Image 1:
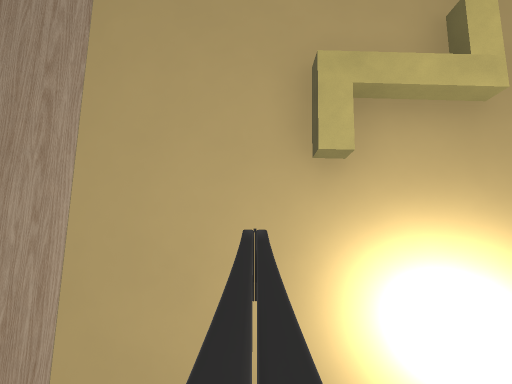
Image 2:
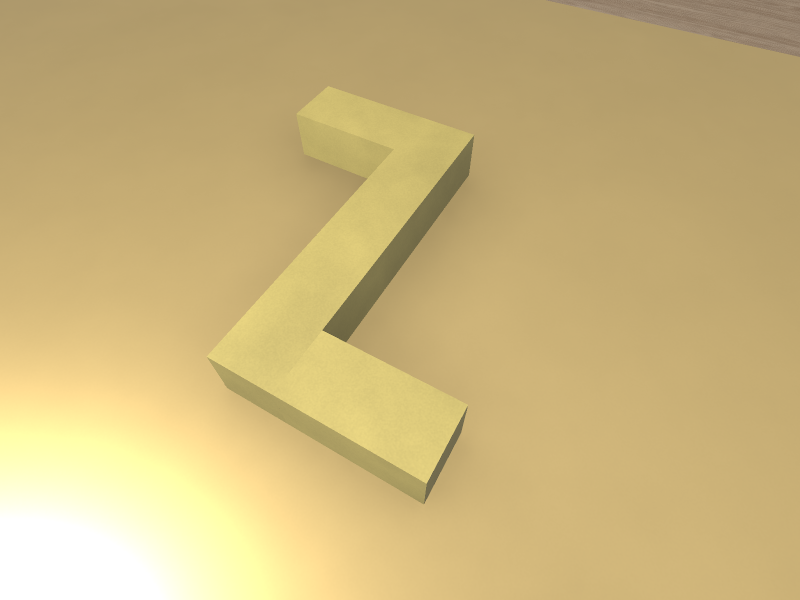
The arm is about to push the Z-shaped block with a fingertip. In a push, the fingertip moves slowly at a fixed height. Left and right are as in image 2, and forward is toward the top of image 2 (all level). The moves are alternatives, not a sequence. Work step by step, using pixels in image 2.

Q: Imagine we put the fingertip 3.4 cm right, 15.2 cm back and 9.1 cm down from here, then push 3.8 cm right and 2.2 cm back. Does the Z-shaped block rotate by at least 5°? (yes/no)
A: Center of mass: (365, 247)
Path: (311, 202) to (389, 236)
Looking along the push, its line passes 1.2 cm left of the center of mass.
Pushing on the left turns it clockwise.
Answer: yes

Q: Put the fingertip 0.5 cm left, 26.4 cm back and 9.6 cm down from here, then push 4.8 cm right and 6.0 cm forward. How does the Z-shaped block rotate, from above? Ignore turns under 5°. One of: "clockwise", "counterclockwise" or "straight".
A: Center of mass: (365, 247)
Path: (172, 435) to (321, 297)
Looking along the push, its line passes 0.1 cm left of the center of mass.
That leaves almost no lever to turn it.
Answer: straight
